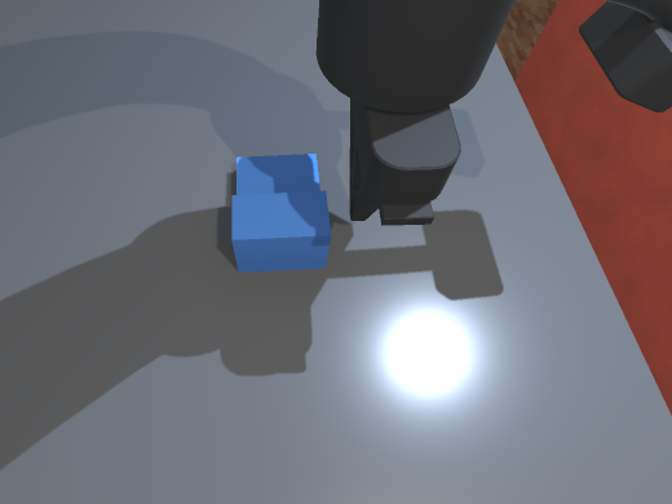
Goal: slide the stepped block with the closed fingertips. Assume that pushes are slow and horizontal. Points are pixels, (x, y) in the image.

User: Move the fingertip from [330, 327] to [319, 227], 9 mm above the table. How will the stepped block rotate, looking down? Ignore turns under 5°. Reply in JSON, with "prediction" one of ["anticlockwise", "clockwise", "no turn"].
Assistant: {"prediction": "anticlockwise"}
